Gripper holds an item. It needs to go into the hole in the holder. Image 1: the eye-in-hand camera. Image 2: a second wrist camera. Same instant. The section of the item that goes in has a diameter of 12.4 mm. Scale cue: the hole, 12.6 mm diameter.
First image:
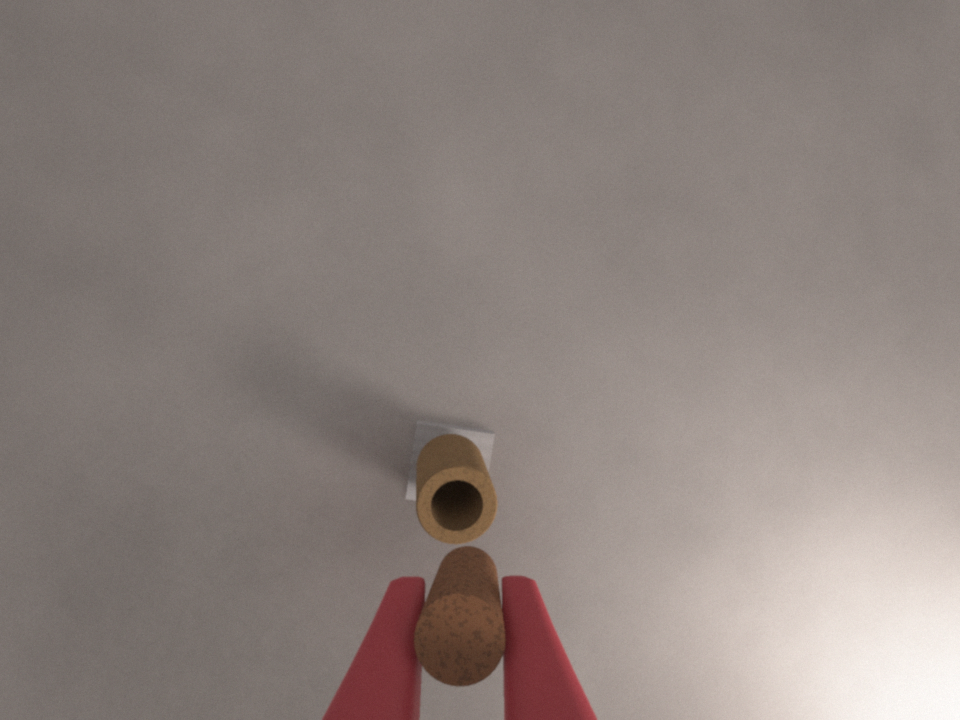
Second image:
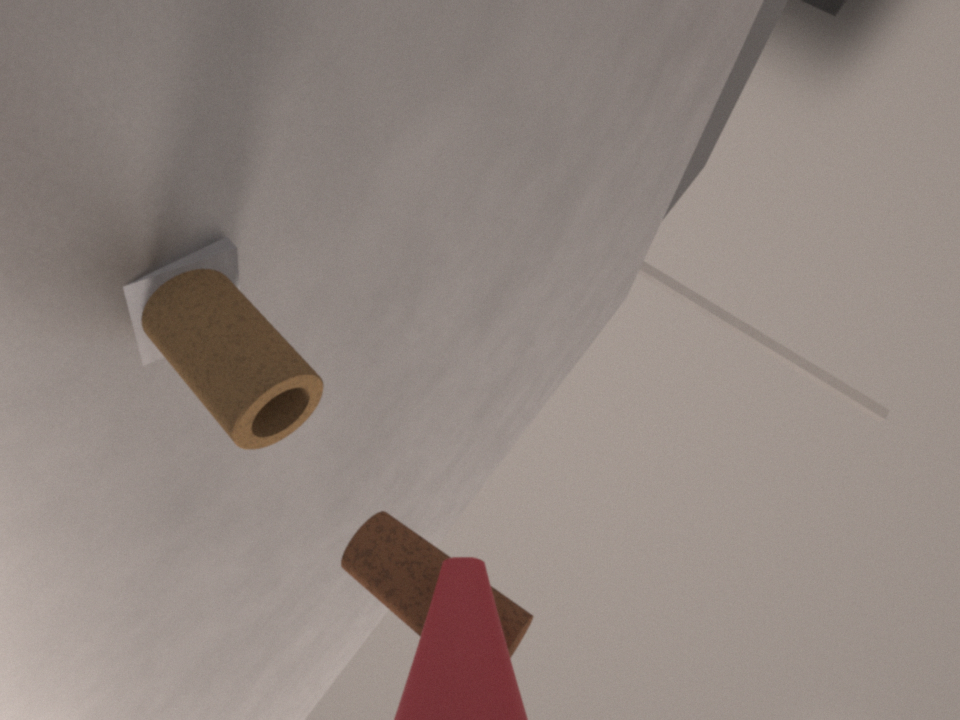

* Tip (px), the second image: x=365, y=540
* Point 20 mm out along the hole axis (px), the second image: x=347, y=487
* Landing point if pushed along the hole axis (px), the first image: x=458, y=519
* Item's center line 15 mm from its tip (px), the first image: x=464, y=603
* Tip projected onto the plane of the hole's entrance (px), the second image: x=265, y=423
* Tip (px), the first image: x=467, y=576
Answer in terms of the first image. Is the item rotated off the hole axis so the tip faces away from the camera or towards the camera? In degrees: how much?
10° away
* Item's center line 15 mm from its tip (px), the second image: x=433, y=593
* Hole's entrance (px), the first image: x=457, y=505
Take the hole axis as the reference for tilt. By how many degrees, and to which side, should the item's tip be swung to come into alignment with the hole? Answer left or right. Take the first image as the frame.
5 degrees, left
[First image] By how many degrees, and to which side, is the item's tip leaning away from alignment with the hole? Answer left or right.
5 degrees, right
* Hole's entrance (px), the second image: x=281, y=412
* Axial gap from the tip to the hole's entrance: 29.4 mm
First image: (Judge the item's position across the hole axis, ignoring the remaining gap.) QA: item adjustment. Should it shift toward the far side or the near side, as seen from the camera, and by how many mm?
Near side, 3.4 mm
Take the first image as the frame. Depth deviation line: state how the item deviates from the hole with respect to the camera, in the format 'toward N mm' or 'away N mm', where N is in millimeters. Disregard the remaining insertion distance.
away 3.4 mm
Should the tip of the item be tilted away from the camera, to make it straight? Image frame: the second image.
No
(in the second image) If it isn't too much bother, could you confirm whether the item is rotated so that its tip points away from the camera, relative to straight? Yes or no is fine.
Yes
